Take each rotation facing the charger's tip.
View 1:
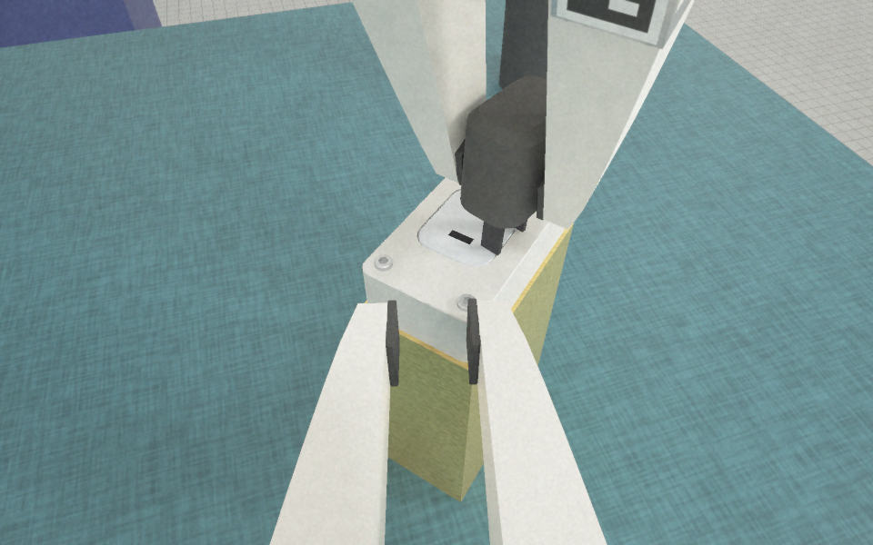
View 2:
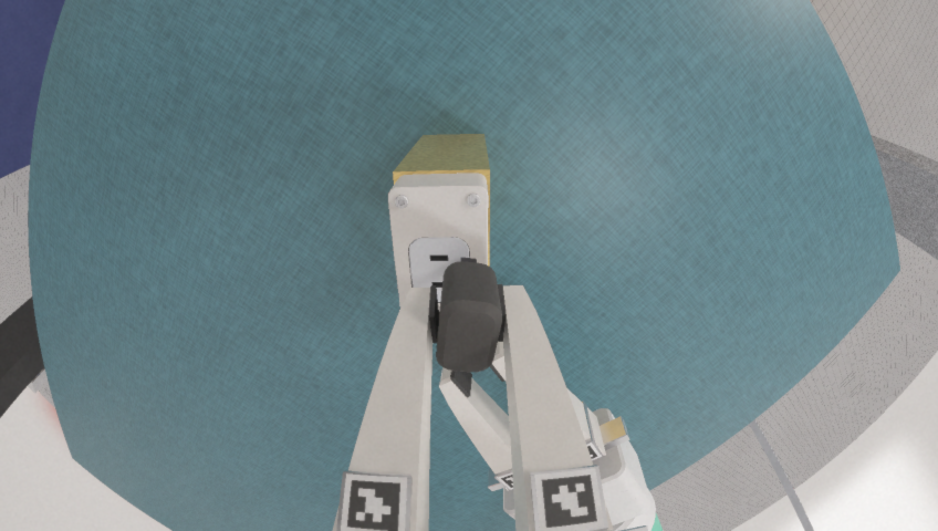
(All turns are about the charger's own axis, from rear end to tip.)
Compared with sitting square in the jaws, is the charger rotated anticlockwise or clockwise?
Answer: Anticlockwise

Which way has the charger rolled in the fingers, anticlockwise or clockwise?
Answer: Anticlockwise
